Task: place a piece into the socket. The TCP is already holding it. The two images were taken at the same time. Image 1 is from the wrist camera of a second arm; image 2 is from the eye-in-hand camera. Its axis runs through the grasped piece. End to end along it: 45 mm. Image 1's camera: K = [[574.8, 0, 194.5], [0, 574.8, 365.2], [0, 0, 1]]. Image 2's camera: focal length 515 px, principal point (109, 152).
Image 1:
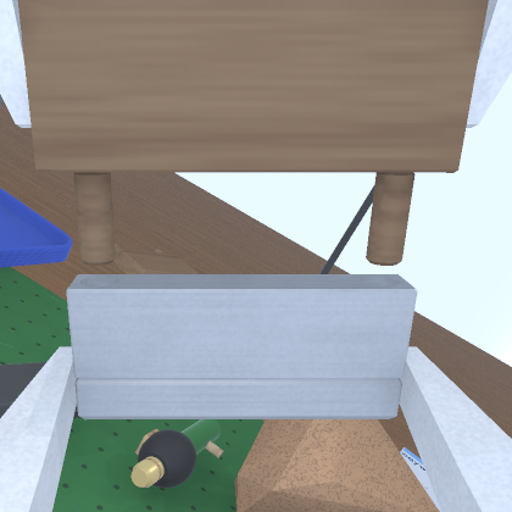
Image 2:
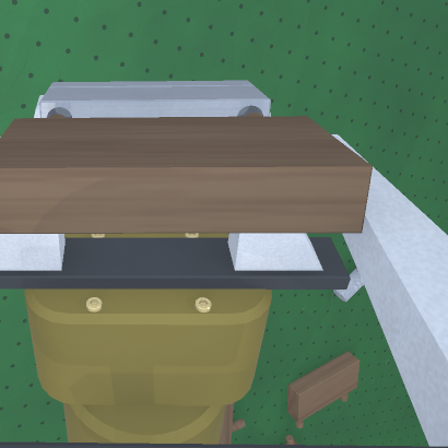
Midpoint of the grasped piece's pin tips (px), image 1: (240, 262)
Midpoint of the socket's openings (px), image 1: (240, 281)
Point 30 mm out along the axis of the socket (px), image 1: (246, 77)
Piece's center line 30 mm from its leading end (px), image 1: (247, 51)
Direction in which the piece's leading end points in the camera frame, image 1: [0.00, 0.91, 0.41]
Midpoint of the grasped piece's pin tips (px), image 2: (155, 123)
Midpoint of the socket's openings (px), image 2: (154, 119)
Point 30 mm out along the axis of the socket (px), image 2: (163, 161)
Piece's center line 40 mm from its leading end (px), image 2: (169, 190)
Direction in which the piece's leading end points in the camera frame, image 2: [0.02, -0.33, 0.94]
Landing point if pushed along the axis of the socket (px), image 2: (154, 120)
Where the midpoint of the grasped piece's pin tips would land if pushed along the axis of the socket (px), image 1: (240, 281)
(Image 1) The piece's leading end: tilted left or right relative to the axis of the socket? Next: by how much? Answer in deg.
0 deg
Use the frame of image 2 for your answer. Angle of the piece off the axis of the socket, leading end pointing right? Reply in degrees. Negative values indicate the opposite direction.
0
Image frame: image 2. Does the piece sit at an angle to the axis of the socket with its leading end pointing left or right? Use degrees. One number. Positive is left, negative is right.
0
